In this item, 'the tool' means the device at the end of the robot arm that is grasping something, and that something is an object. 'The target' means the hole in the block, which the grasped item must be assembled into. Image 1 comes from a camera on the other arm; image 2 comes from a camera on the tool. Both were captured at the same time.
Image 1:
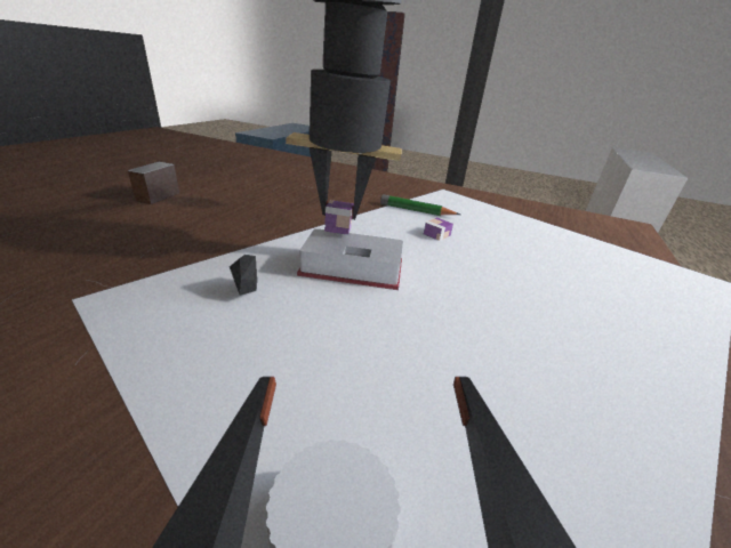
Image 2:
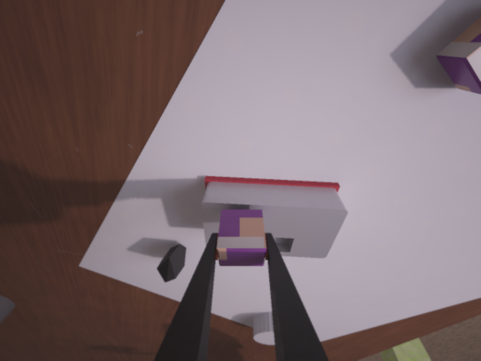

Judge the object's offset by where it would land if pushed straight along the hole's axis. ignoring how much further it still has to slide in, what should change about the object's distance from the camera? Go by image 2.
make it farther
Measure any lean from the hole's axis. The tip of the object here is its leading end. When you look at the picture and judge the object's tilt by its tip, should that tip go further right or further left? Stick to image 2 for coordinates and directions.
The tip should go further right.
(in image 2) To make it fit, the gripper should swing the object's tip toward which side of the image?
Right
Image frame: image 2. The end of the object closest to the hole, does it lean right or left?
It leans left.
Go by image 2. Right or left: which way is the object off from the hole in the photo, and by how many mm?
Left, 23.0 mm
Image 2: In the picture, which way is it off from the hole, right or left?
left
